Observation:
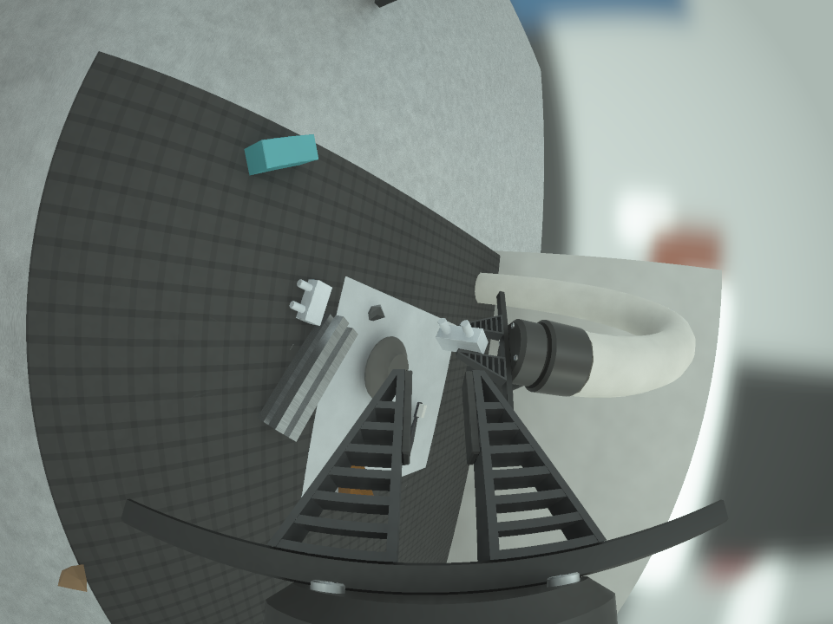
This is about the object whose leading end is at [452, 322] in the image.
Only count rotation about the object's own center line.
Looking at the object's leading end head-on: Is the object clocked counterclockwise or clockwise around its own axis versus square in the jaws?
Clockwise
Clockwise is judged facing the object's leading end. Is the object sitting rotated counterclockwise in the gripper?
No
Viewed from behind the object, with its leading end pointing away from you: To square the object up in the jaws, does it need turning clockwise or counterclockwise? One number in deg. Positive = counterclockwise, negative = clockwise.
-19.7
